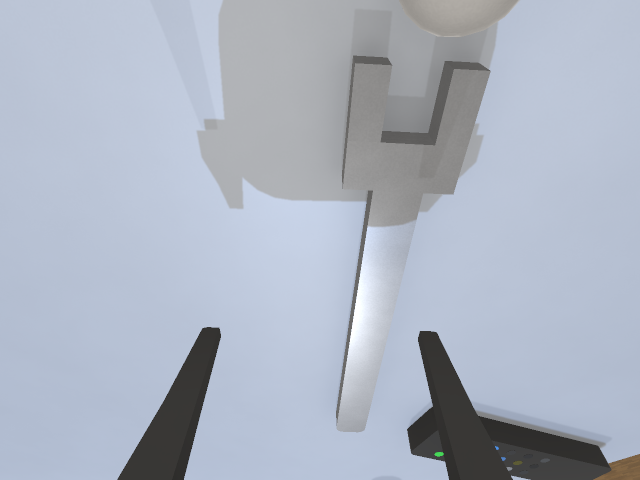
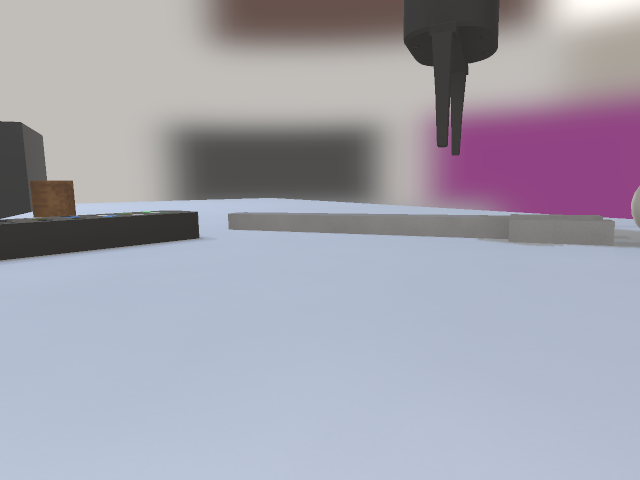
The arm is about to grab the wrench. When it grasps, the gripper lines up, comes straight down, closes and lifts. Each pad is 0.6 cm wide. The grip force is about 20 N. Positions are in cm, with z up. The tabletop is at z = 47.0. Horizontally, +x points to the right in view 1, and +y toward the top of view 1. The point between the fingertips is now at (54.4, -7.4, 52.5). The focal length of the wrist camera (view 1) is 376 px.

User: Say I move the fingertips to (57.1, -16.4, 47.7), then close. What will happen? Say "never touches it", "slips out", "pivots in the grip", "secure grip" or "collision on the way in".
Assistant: pivots in the grip

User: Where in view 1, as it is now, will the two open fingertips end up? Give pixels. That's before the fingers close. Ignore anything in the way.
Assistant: (301, 364) and (423, 367)

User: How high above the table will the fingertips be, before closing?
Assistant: 0.7 cm

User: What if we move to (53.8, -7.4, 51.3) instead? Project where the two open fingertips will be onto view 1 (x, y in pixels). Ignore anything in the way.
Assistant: (210, 309) and (397, 312)

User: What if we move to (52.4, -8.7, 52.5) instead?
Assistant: (175, 352) and (363, 355)

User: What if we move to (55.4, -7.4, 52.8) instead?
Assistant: (242, 338) and (445, 342)

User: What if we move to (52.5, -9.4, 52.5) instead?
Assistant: (181, 361) and (364, 364)
